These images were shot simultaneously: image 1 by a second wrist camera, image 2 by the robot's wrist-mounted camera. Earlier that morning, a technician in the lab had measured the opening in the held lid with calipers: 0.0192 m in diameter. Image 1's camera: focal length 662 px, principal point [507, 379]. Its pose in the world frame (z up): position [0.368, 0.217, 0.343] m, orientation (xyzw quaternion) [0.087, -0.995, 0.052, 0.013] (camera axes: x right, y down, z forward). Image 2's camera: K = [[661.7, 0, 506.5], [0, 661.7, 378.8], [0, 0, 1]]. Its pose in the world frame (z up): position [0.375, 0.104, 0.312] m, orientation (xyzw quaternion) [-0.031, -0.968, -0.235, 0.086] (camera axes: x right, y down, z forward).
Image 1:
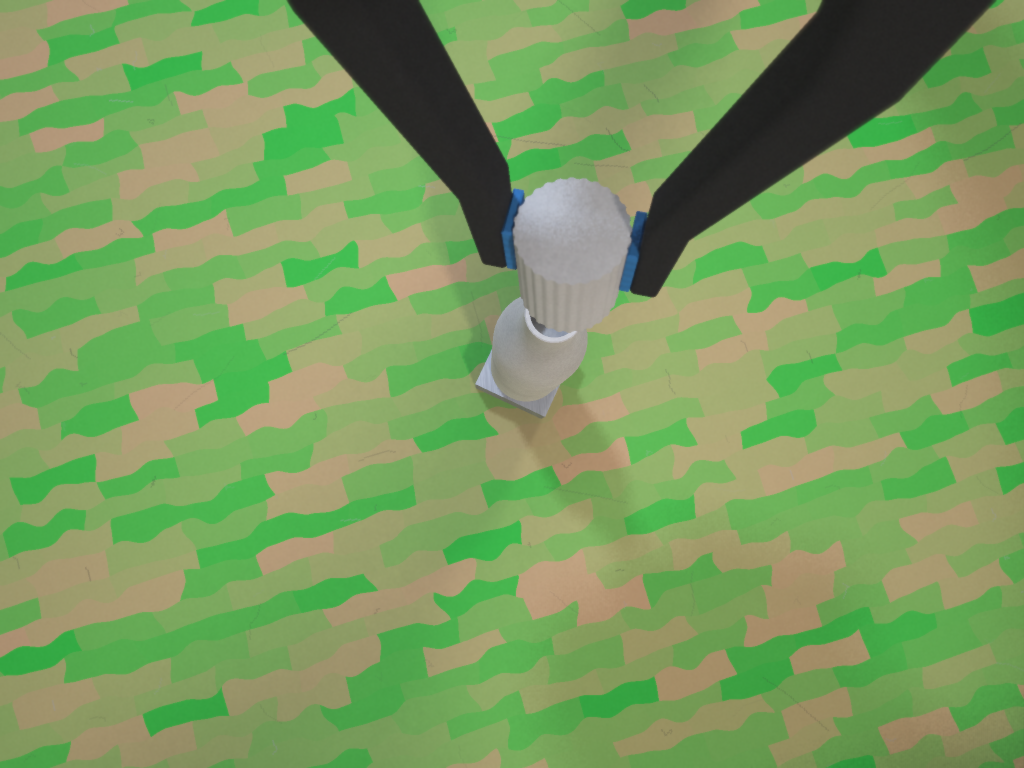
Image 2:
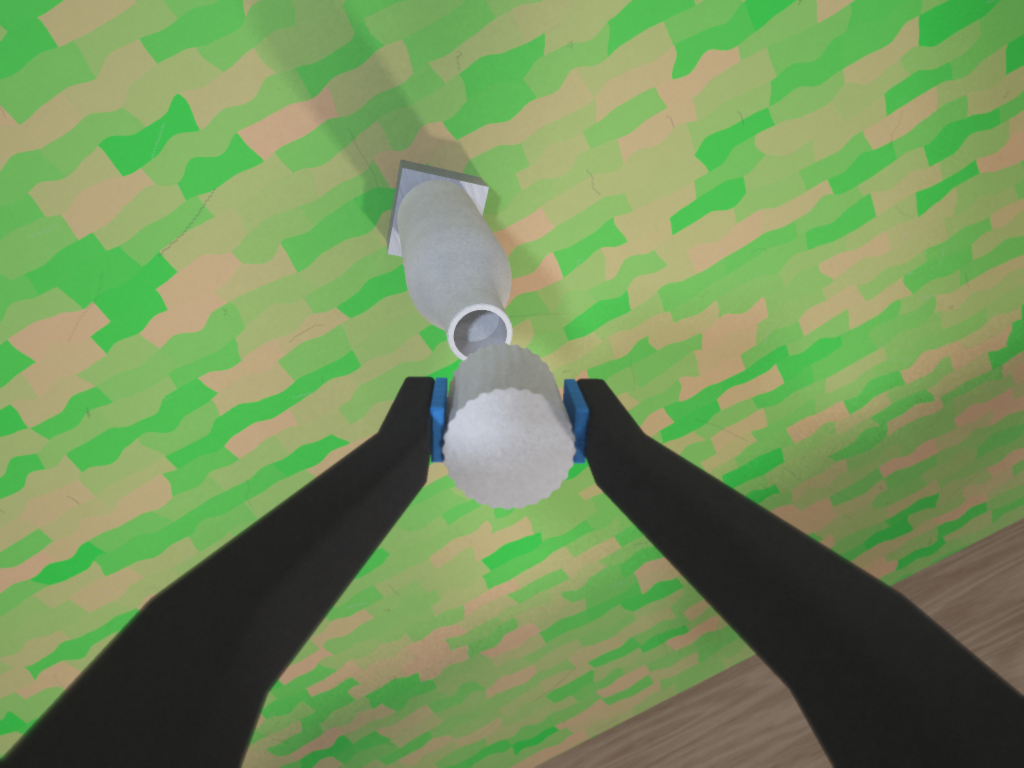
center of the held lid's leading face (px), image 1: [568, 286]
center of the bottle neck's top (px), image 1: [554, 313]
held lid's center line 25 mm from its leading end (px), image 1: [571, 238]
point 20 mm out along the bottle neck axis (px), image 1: [562, 298]
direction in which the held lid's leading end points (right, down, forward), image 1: [0.07, 0.26, 0.96]
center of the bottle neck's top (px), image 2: [480, 335]
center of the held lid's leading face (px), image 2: [502, 395]
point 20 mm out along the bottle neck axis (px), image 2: [492, 367]
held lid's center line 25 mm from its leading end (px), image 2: [508, 442]
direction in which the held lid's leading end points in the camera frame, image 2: [-0.05, -0.33, 0.94]
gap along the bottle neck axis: 34 mm
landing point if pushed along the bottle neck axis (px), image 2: [480, 335]
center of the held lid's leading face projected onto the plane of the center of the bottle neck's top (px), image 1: [554, 313]
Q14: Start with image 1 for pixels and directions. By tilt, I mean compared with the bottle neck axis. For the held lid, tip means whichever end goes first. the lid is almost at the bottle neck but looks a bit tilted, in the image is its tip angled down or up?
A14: its tip is angled down.
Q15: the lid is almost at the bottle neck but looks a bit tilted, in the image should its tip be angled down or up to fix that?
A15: its tip should be angled up.
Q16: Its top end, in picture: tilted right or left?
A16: left
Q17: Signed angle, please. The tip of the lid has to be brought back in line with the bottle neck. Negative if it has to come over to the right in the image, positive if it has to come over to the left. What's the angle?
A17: 6°
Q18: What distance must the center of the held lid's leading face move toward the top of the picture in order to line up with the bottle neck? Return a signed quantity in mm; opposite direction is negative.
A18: 0
